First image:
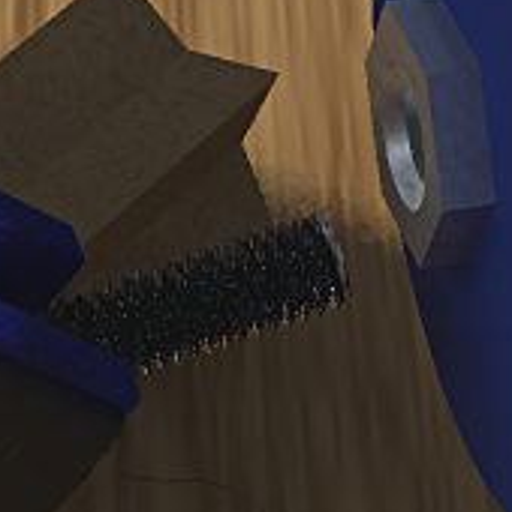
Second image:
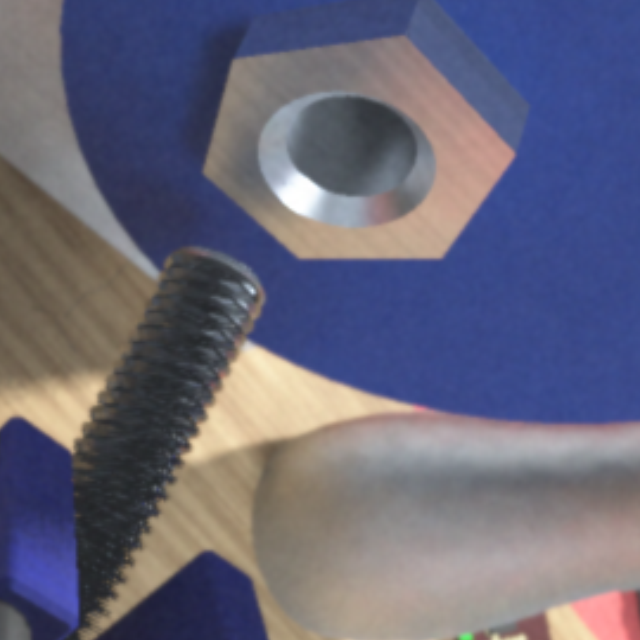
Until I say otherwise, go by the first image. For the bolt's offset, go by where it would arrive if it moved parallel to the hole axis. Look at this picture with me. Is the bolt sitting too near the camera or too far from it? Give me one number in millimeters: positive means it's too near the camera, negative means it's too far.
-7 mm
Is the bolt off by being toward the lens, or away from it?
Away from the lens, 7 mm.
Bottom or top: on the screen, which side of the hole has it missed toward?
bottom
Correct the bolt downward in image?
No
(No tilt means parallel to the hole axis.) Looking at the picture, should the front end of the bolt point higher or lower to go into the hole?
lower
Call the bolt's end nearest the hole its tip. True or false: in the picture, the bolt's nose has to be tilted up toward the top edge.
False
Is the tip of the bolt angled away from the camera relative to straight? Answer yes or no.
no
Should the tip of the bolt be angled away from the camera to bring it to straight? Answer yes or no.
yes
